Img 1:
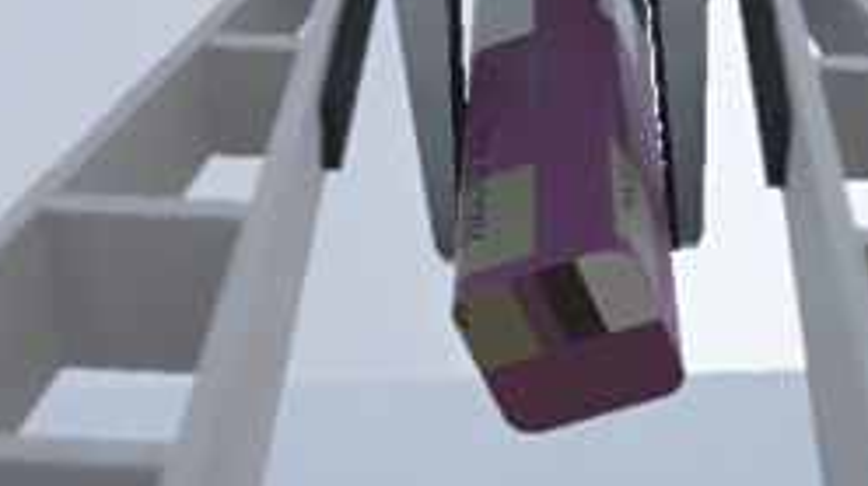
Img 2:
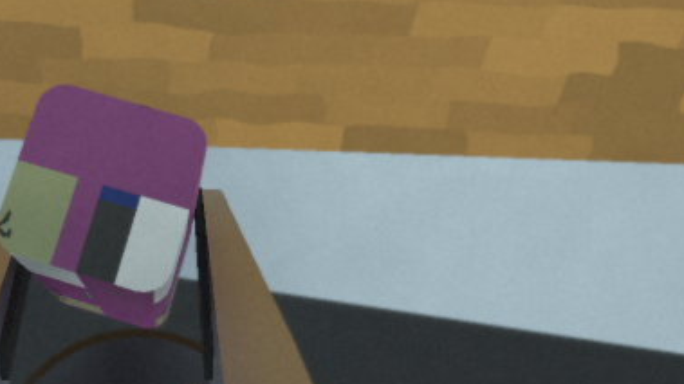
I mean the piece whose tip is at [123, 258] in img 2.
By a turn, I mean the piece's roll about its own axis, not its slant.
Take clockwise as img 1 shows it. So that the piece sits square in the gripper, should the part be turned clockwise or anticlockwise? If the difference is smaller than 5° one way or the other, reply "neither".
Clockwise
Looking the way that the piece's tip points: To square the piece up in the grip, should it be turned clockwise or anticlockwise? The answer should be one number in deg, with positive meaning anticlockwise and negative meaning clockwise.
16.4
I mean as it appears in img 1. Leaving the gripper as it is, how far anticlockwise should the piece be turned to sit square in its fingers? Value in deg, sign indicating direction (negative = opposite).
-16.4
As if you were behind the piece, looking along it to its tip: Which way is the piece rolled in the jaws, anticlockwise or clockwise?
Clockwise
